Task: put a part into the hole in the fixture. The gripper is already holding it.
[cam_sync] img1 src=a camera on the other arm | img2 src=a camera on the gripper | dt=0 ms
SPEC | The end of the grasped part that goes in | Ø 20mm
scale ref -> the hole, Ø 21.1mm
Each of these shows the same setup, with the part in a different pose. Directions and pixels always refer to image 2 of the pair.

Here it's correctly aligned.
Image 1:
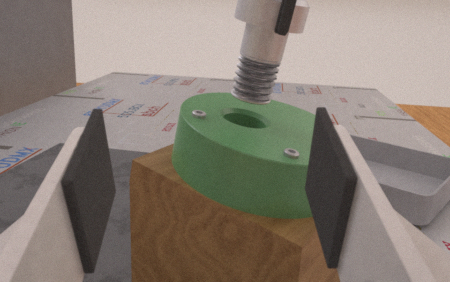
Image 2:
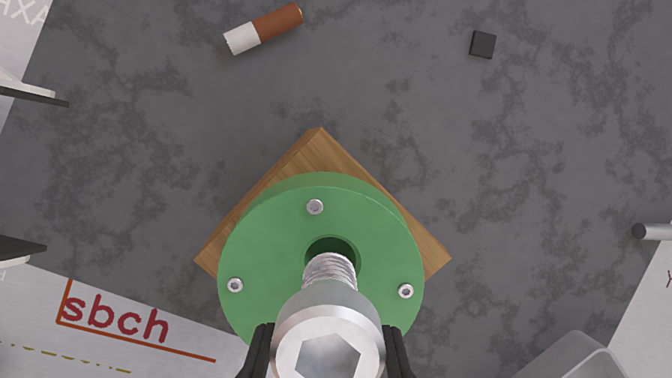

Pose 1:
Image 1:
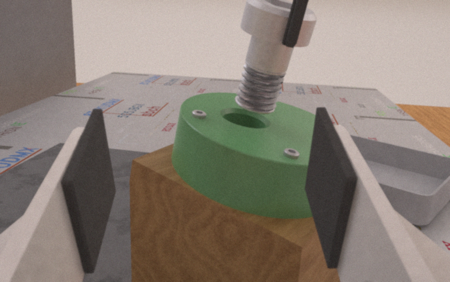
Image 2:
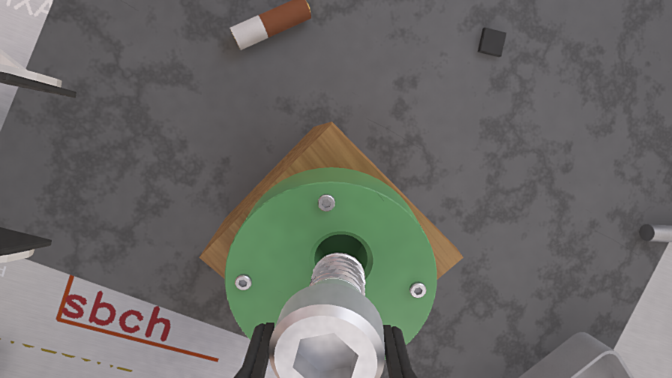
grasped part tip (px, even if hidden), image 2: [339, 276]
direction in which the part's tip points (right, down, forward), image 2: [0.08, -0.26, 0.96]

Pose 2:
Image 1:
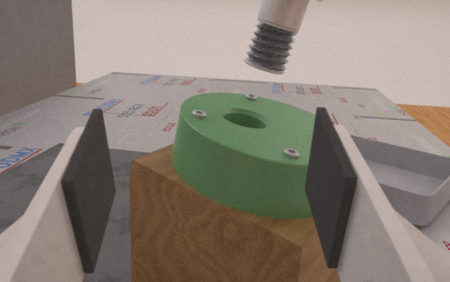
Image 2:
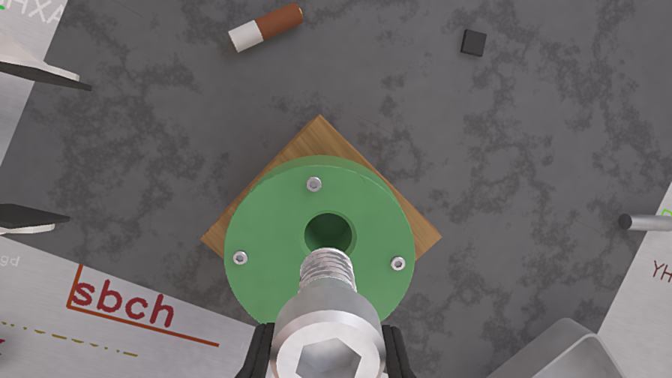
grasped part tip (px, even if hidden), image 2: [327, 269]
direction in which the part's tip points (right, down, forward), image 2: [-0.03, -0.33, 0.94]
